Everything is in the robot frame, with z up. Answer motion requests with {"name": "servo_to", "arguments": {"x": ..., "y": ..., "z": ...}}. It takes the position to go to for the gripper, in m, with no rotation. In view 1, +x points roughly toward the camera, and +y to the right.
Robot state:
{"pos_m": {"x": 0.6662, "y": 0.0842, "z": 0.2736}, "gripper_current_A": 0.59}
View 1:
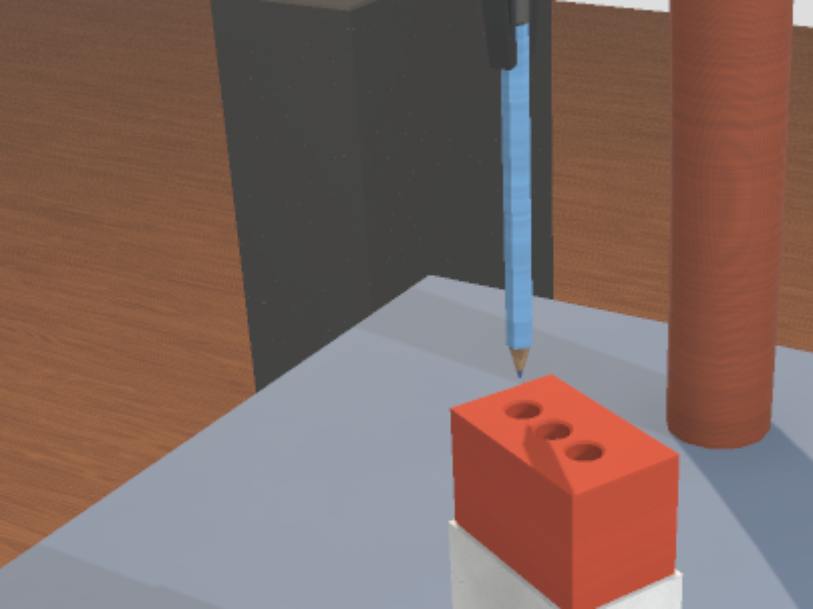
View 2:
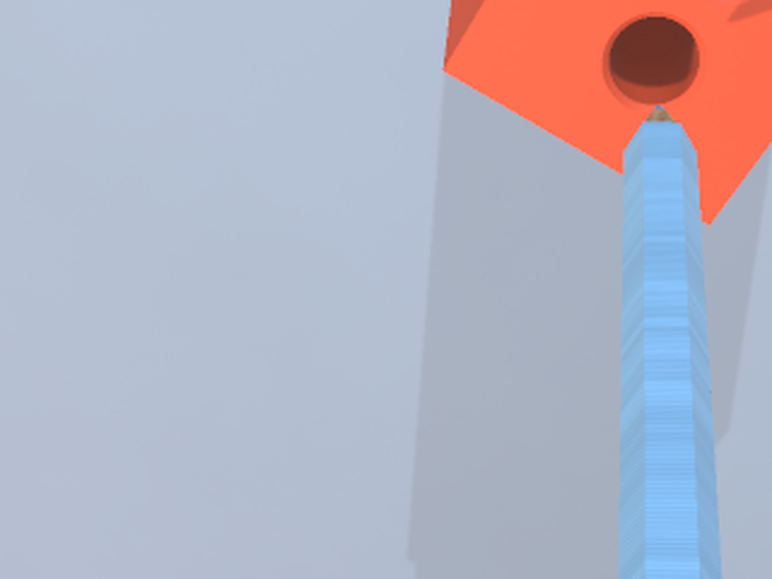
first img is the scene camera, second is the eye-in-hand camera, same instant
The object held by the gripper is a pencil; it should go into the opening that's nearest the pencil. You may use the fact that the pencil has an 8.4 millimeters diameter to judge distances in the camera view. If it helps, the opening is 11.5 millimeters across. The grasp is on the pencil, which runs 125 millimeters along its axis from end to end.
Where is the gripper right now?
{"x": 0.6662, "y": 0.0842, "z": 0.2736}

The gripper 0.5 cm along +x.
{"name": "servo_to", "arguments": {"x": 0.6712, "y": 0.0842, "z": 0.2736}}

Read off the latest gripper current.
0.59 A
